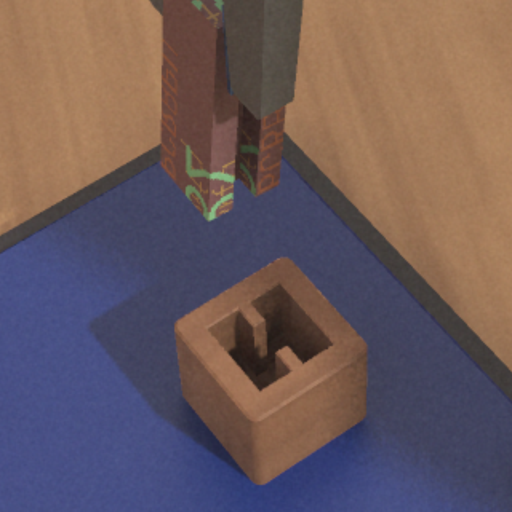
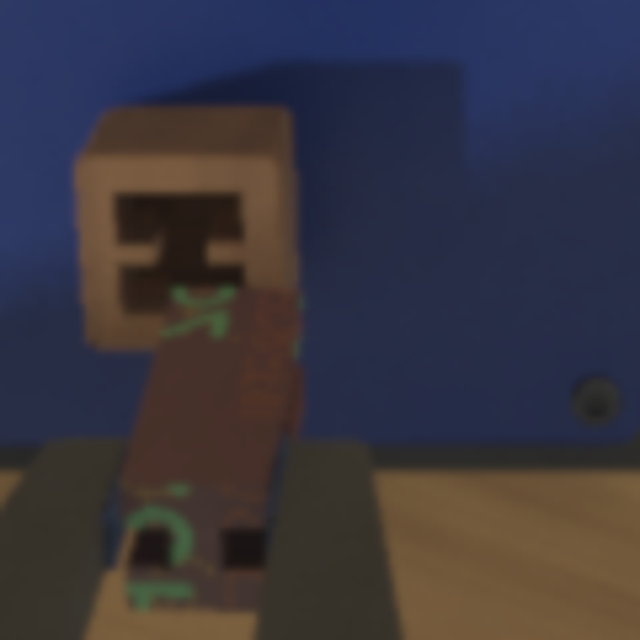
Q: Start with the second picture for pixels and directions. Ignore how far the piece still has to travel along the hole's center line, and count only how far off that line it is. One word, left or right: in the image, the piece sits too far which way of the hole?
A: right

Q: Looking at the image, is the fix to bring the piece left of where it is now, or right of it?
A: The fix is to bring it left.

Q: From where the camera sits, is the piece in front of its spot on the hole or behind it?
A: in front

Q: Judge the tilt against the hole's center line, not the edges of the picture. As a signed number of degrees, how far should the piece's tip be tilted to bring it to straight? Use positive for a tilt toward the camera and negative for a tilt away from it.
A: -5°
